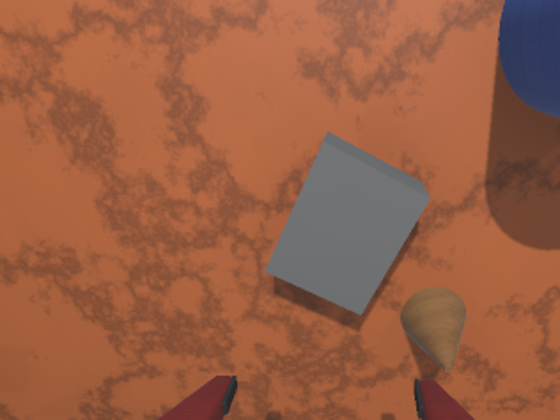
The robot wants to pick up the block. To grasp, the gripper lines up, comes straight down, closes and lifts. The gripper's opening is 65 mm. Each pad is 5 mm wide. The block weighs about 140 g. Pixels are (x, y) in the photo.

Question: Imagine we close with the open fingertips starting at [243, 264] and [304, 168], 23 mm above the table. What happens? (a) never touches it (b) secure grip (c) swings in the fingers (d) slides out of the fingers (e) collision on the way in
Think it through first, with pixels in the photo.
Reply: Way in: a finger hits the block at [312, 166].
Answer: e
